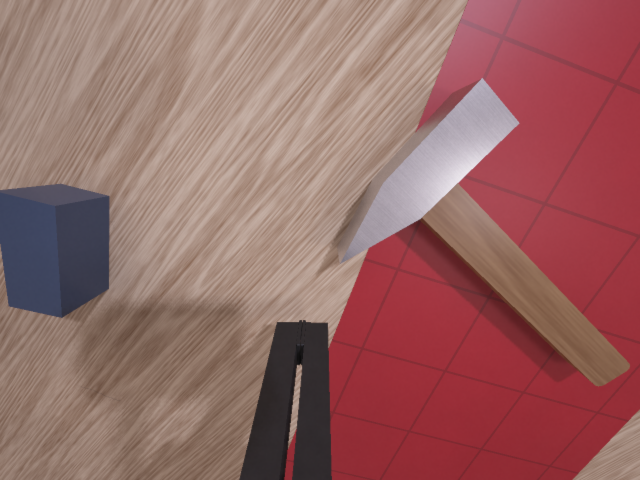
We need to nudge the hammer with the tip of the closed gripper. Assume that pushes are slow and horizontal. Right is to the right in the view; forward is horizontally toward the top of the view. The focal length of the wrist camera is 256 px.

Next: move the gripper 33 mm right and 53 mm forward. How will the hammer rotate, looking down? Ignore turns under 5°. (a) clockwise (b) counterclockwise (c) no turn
a
